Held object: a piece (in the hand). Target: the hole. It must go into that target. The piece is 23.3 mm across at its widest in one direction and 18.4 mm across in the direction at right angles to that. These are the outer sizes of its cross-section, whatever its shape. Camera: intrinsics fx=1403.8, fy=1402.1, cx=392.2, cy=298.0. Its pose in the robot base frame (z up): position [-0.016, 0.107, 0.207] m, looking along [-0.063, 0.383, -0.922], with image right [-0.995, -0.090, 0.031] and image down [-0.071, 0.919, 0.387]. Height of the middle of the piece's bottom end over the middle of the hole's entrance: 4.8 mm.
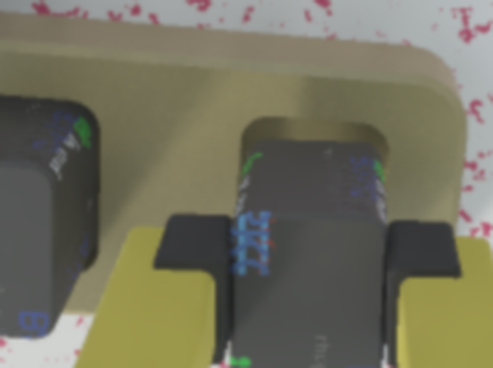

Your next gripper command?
Twist the piece 2.7° clockwise, as seen from its back end. Then guide it straight in.
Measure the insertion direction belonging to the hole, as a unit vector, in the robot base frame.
[0.00, 0.00, -1.00]
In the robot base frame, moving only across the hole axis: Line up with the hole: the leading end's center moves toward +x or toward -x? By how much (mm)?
1 mm +x
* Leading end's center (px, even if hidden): (313, 220)
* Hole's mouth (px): (310, 207)
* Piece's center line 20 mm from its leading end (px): (310, 274)
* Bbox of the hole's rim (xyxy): [232, 113, 392, 296]
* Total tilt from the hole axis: 0.0°
